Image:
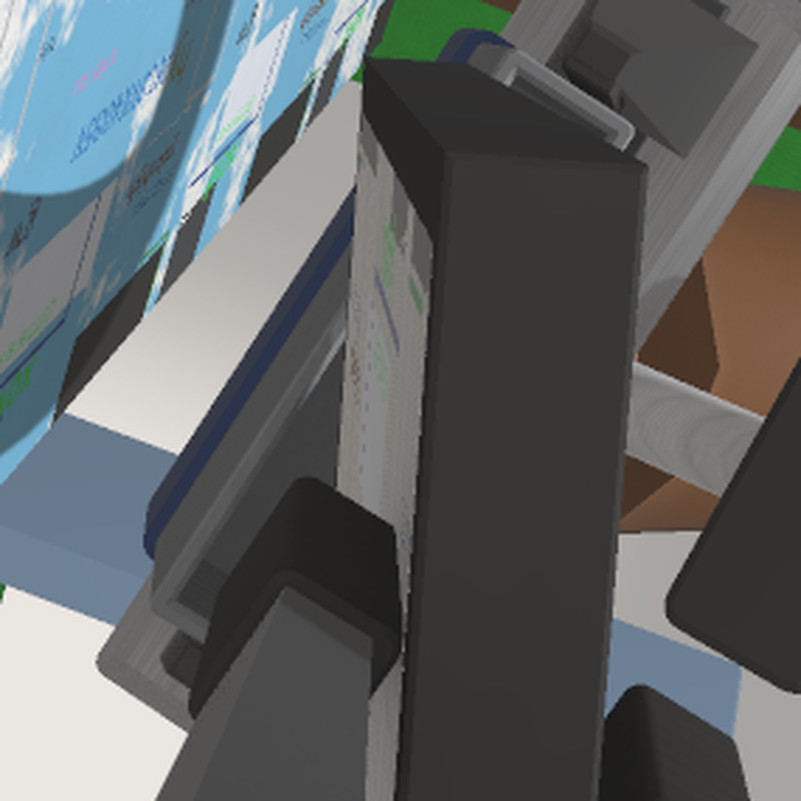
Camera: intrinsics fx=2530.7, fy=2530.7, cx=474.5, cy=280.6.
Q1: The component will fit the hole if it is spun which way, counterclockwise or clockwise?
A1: clockwise

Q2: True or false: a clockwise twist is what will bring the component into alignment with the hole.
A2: True

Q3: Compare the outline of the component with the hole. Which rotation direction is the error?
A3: Counterclockwise

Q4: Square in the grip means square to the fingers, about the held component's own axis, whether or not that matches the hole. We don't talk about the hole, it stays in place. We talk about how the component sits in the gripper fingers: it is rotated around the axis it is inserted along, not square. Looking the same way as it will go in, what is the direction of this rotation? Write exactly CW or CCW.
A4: CCW

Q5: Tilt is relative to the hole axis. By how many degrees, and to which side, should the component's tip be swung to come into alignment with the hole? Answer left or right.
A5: 2 degrees, left

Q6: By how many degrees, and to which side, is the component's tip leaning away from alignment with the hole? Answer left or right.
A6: 2 degrees, right

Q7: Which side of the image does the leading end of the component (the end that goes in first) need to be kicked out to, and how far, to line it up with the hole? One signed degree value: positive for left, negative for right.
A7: 2°
